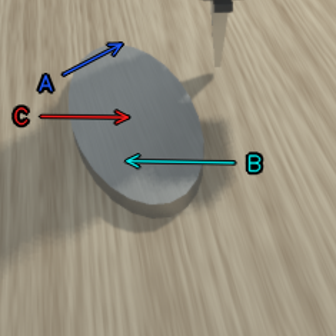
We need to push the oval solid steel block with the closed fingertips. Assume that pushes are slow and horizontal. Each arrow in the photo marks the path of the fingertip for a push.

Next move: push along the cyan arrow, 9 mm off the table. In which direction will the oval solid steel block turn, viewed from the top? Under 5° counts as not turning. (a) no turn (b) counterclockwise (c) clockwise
c
